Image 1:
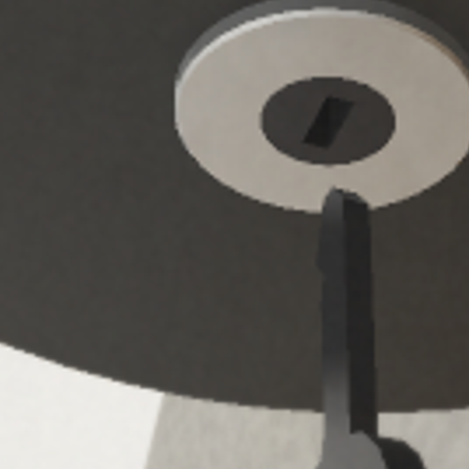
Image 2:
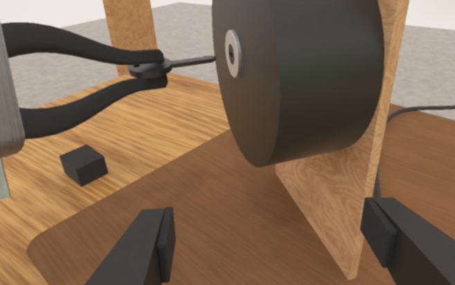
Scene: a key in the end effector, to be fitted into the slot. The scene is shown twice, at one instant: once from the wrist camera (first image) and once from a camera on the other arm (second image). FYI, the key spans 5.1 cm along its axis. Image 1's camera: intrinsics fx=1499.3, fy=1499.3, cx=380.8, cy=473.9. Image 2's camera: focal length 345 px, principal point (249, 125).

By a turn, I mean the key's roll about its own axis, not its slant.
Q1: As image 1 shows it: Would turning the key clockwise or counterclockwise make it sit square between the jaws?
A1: Counterclockwise
